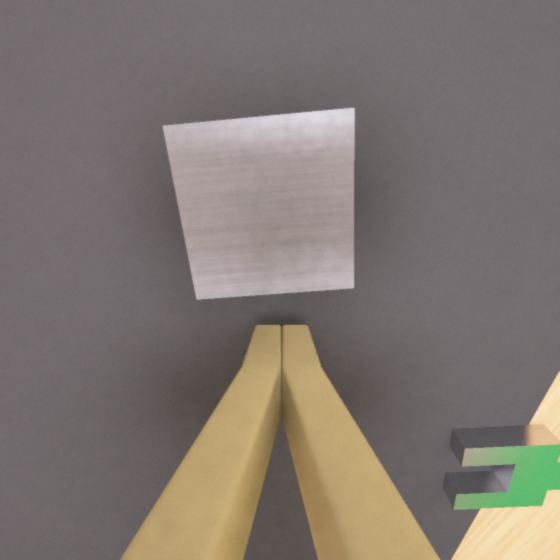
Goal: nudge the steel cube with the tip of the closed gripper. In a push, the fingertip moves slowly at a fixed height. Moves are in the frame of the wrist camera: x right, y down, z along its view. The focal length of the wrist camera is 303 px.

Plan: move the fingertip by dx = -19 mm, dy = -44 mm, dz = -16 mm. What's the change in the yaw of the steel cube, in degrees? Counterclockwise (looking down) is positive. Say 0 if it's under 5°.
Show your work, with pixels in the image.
The push goes from [281, 349] to [220, 223].
In the image, it goes mostly up.
The center of mass is at [270, 204].
The push's line passes left of the center of mass.
Pushing up, left of the center of mass, turns it clockwise.
Answer: -19

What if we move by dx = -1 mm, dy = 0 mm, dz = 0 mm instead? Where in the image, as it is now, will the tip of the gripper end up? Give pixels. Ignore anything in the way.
[279, 349]

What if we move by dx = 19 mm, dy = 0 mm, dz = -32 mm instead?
[352, 377]

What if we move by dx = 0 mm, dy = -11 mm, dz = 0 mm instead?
[281, 320]

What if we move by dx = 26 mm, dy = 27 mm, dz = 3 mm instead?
[348, 417]
